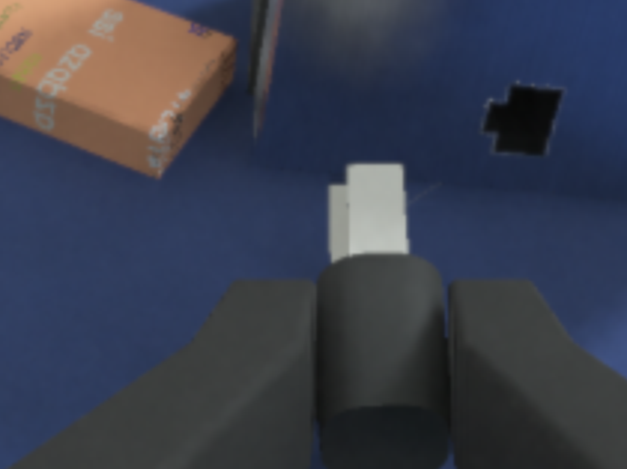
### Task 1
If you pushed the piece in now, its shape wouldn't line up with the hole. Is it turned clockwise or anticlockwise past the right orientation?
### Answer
It's turned anticlockwise past it.
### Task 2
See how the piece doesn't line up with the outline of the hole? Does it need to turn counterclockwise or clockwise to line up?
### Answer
clockwise
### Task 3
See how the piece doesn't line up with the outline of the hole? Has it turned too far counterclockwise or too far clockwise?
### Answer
counterclockwise
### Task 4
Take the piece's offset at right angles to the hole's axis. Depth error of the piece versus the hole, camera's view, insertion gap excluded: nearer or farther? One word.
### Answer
nearer
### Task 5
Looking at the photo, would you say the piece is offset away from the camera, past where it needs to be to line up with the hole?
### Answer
No
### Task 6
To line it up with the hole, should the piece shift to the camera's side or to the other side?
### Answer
the other side
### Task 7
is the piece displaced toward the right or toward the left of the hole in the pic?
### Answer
toward the left
